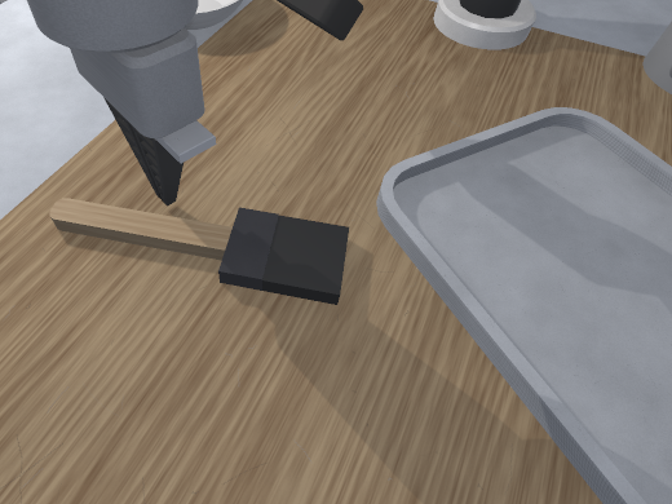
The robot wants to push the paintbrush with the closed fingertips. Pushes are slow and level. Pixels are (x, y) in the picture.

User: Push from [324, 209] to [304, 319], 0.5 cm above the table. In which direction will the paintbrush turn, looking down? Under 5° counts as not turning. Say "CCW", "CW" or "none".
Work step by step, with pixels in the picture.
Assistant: In the picture, it goes mostly down.
The center of mass is at [226, 243].
The push's line passes right of the center of mass.
Pushing down, right of the center of mass, turns it clockwise.
Answer: CW
